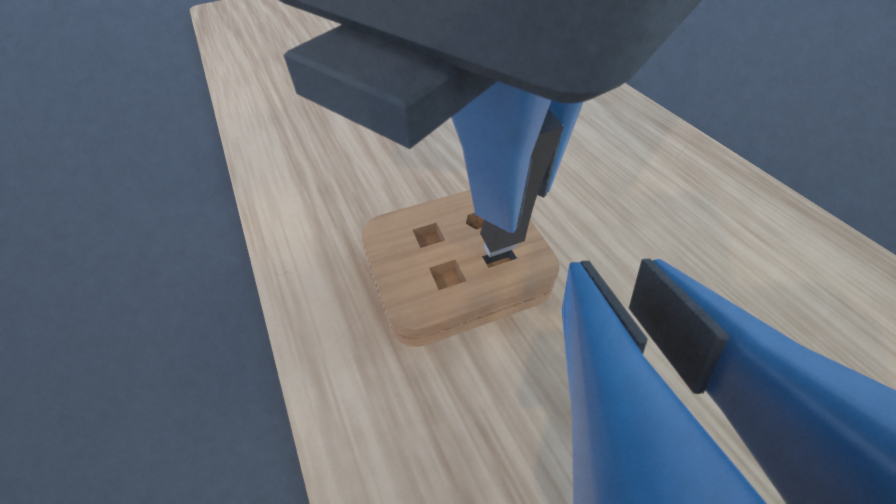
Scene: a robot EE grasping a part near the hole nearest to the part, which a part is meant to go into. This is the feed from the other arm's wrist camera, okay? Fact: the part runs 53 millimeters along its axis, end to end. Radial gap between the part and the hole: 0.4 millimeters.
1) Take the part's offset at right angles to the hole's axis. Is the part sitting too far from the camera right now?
Yes
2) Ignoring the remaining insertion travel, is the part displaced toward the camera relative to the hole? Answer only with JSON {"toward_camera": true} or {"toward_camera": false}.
{"toward_camera": false}
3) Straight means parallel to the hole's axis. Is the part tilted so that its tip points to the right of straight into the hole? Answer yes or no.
no
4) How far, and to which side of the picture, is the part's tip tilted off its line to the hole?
4° to the left
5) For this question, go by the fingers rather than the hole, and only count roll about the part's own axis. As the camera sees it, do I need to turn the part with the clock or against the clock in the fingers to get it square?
against
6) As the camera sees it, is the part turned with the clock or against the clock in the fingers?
with
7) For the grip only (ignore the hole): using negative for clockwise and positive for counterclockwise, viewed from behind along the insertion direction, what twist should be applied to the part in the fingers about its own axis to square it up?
30°
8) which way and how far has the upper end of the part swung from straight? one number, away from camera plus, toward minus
-6°
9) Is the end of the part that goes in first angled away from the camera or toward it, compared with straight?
away
